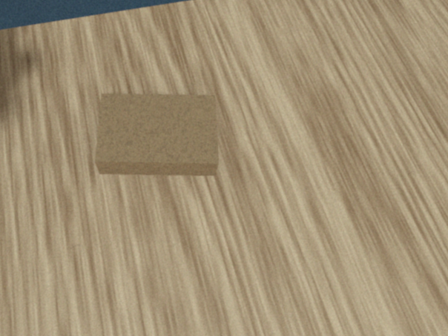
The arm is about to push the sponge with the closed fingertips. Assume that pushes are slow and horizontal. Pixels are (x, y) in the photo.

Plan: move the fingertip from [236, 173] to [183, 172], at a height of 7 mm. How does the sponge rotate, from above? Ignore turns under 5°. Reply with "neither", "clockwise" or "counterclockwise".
clockwise
